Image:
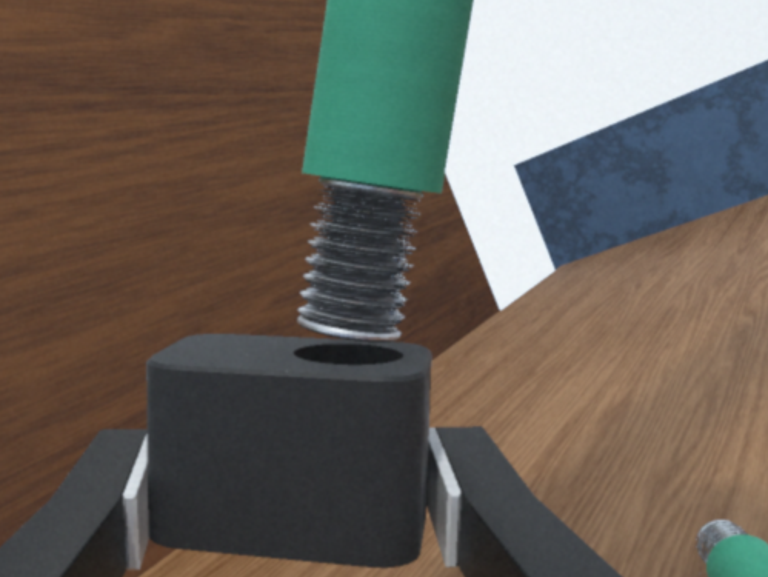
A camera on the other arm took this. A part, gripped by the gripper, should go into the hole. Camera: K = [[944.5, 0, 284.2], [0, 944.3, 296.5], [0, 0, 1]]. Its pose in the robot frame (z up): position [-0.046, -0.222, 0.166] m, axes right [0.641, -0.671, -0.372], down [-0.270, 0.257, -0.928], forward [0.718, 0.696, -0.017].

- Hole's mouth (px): [348, 353]
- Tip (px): [348, 331]
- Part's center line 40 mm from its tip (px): [391, 58]
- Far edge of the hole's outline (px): [348, 343]
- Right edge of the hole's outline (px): [403, 355]
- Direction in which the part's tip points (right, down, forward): [-0.14, 0.98, 0.14]
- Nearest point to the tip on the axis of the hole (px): [348, 331]
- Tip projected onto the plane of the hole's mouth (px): [347, 353]
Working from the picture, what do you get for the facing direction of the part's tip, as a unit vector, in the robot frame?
[-0.26, 0.44, -0.86]
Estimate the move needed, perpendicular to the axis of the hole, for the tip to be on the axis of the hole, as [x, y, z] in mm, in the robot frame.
[0.2, 0.0, 0.0]
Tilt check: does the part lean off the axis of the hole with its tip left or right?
Left
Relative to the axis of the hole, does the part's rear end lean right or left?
Right
